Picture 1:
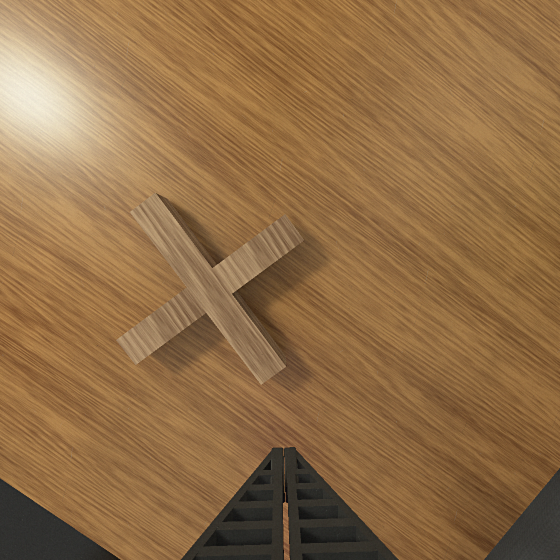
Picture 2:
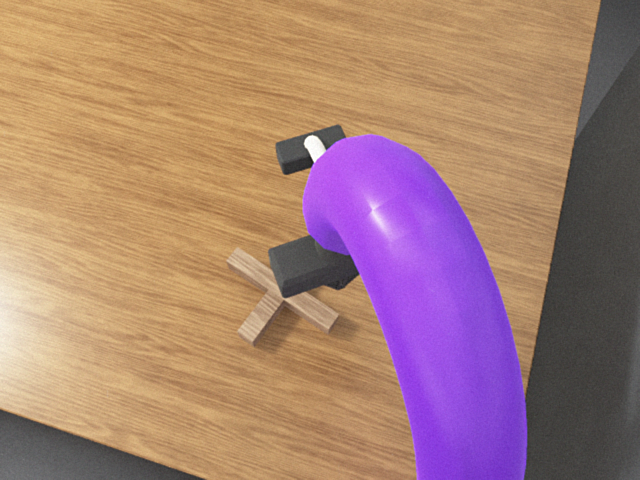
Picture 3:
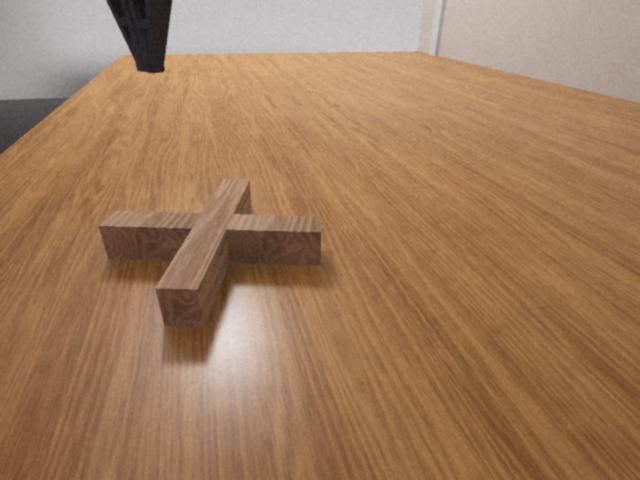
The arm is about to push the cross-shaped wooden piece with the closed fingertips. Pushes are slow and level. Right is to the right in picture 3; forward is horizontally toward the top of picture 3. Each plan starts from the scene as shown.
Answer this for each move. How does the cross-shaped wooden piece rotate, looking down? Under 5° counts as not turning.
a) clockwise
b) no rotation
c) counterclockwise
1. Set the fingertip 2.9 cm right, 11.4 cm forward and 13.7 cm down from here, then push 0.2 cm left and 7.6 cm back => a
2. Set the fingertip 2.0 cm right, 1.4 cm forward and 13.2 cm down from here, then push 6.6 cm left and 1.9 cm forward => a
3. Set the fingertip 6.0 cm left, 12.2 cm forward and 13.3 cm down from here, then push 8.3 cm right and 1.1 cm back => a
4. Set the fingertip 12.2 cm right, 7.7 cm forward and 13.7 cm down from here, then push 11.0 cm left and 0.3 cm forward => b
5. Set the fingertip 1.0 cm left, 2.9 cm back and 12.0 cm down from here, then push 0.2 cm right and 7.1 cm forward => b
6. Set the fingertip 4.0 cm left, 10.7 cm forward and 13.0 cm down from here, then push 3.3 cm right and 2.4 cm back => b
